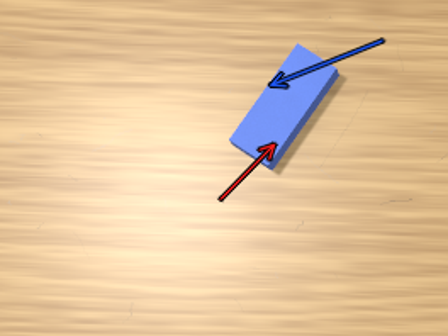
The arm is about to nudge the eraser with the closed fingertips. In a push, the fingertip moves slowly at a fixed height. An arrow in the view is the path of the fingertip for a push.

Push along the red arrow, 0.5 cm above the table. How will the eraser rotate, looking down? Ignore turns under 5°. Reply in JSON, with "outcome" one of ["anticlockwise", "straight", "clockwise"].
{"outcome": "anticlockwise"}
